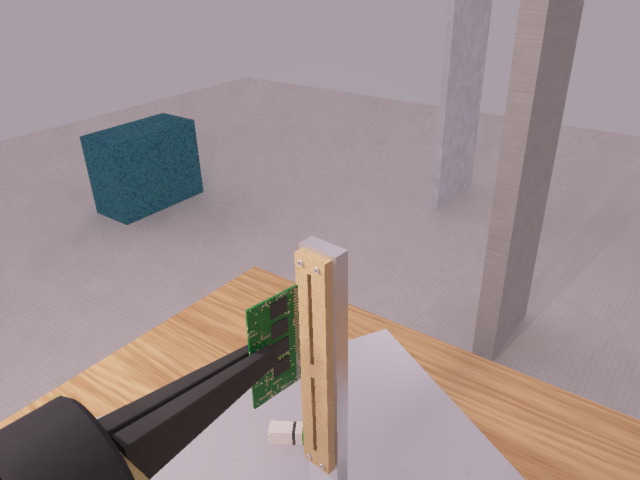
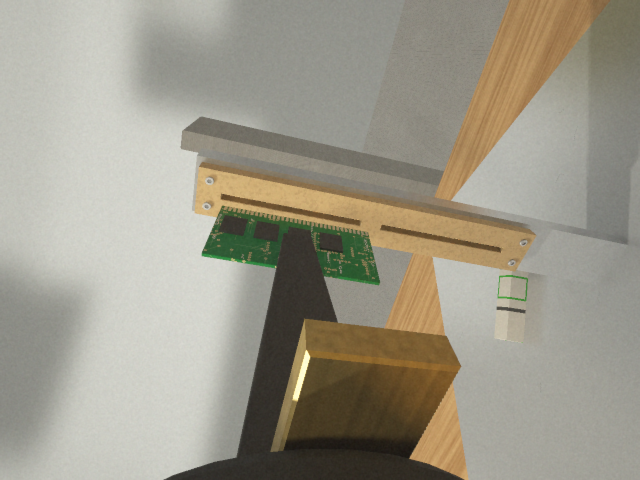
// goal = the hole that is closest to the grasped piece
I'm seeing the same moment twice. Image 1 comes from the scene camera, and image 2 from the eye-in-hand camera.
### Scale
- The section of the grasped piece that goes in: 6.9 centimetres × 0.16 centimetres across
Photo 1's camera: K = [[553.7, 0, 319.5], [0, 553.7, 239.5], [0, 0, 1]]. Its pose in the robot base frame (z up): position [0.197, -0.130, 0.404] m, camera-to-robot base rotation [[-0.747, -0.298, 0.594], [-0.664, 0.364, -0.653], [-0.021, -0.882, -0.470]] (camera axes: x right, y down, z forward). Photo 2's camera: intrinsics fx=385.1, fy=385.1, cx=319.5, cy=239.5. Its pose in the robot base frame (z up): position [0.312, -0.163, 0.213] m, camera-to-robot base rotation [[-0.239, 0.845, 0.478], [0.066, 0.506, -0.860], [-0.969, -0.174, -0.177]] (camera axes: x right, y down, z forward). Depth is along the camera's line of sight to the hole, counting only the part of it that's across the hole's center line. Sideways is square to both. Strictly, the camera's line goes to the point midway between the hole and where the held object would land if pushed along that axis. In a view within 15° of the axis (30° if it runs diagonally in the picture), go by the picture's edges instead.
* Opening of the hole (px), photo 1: (310, 322)
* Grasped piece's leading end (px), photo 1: (298, 333)
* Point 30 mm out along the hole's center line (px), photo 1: (276, 345)
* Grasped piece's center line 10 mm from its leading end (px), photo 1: (287, 340)
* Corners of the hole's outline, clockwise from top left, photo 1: (307, 274), (310, 275), (313, 366), (310, 364)
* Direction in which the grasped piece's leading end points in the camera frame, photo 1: [0.69, -0.32, 0.65]
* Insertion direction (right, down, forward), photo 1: [0.66, -0.36, 0.65]
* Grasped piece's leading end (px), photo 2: (296, 220)
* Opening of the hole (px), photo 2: (293, 210)
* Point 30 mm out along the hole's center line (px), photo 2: (294, 241)
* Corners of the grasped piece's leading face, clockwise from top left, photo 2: (225, 205), (365, 231), (364, 234), (224, 208)
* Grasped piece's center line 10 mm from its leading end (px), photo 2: (295, 231)
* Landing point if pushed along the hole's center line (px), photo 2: (296, 209)
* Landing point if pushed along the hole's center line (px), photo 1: (311, 324)
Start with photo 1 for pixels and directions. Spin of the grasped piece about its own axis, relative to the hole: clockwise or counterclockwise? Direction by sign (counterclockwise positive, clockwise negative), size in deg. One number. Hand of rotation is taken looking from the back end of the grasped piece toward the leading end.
2
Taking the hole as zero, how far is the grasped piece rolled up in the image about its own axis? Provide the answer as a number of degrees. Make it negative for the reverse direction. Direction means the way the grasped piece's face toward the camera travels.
2
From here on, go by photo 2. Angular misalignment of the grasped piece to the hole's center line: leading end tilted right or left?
Right
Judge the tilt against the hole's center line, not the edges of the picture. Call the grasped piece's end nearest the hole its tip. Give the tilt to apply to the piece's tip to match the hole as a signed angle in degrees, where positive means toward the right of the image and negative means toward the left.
-3°
